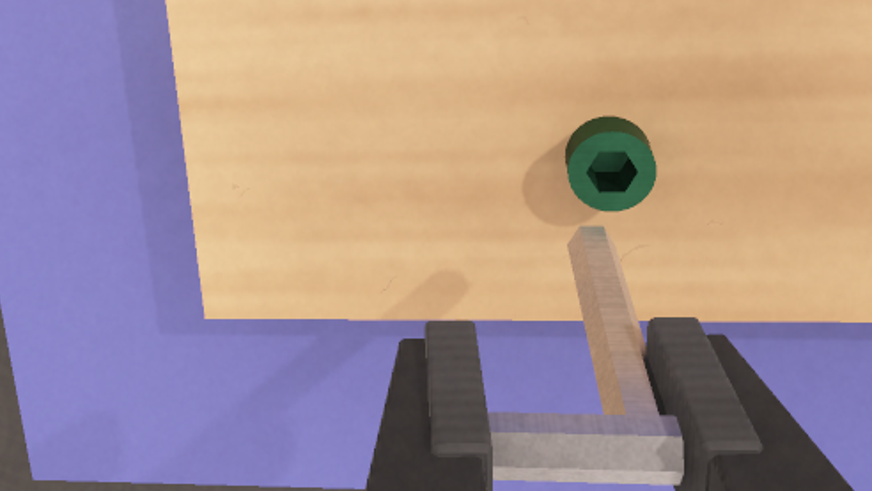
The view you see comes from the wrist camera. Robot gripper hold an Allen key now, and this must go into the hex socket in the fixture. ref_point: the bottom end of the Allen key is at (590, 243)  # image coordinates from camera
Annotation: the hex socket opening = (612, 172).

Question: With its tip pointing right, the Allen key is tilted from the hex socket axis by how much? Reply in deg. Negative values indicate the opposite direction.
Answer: -2

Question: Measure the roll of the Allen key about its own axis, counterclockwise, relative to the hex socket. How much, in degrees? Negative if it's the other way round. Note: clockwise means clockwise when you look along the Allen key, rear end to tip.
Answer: -2

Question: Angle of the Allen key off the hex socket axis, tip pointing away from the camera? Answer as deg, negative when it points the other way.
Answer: -1

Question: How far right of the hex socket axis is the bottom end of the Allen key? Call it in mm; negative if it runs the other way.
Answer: -4

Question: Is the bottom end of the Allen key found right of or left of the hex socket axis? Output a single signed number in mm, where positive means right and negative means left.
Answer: -4

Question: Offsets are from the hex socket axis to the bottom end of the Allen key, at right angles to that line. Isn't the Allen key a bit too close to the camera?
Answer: No

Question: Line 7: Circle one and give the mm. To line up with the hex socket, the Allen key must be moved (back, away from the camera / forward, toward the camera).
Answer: Forward, toward the camera, 4 mm

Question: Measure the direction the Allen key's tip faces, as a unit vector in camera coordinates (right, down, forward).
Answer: [0.09, -0.30, 0.95]

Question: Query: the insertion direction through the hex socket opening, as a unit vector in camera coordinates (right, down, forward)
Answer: [0.13, -0.30, 0.95]

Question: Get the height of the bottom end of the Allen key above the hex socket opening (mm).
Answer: 11 mm

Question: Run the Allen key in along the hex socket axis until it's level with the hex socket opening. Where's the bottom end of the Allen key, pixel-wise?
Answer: (583, 203)

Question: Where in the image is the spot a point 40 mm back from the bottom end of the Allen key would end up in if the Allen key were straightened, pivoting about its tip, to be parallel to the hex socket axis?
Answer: (628, 463)
